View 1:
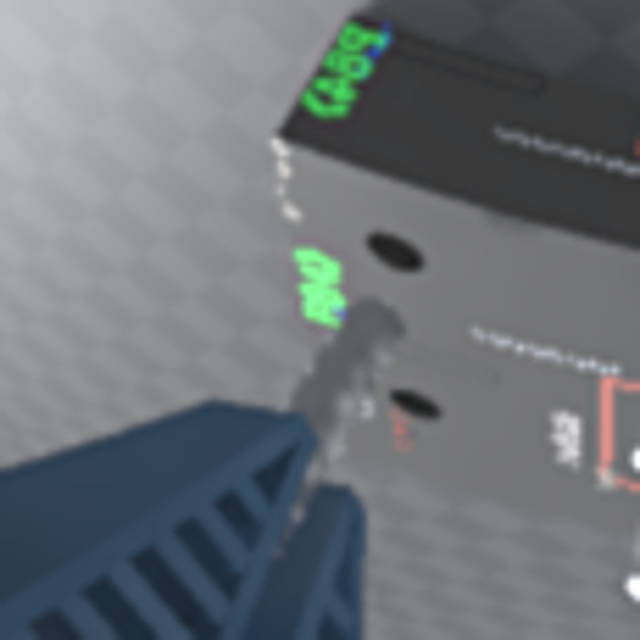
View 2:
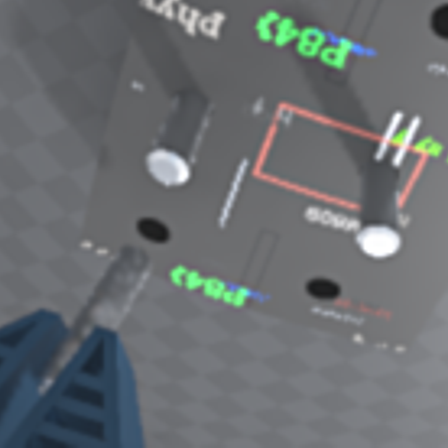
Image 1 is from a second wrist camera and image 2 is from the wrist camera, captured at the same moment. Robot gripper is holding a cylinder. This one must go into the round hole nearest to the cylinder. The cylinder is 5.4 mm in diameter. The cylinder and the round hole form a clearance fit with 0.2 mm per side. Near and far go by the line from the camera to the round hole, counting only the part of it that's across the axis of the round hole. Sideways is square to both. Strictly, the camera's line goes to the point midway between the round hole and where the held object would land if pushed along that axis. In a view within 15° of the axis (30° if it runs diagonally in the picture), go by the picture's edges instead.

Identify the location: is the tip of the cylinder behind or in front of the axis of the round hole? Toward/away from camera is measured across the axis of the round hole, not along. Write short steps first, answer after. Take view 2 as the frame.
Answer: View 2: tip at [137, 255], round hole at [153, 230]
View 1: tip at [380, 313], round hole at [395, 252]
Let g be the gap along the axis, d the offset away from view 2's camera, and s the offset to the right in view 2
s ≈ -0.9 mm
In view 2 it looks 4.8 mm out along the axis: 0.73 g + 0.69 d = 4.8
In view 1 it looks 1.0 mm across the axis (right is positive): -0.97 d + 0.25 s = 1.0
Solving: g = 7.8 mm, d = -1.3 mm
Answer: In front
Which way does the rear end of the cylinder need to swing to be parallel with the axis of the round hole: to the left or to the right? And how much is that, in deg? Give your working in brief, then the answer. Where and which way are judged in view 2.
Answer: Tip at [137, 255]
10 mm back along its center line: [111, 298]
If it were straight, that would be at [121, 300]
The difference has a component of 9.7 px to the left
At about 7.33 px/mm, that's 9.7 / 7.33 = 1.3 mm
Its rear end leans asin(1.3 / 10) = 7° that way, so its tip points to the right
Answer: Right, 7 degrees
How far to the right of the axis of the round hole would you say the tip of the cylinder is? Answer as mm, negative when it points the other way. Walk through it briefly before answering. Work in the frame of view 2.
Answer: Tip at [137, 255], round hole at [153, 230]
Gap along the axis ≈ 7.8 mm
Pushed straight in, it lands at [149, 223]
Its miss has a component of 5.6 px to the left
Scale that way ≈ 6.5 px/mm
Offset = 5.6 / 6.5 = 0.9 mm
Answer: -0.9
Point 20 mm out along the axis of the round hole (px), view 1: [321, 416]
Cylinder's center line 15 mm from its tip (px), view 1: [312, 425]
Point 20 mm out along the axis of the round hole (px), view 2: [121, 317]
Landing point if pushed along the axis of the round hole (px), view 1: [407, 252]
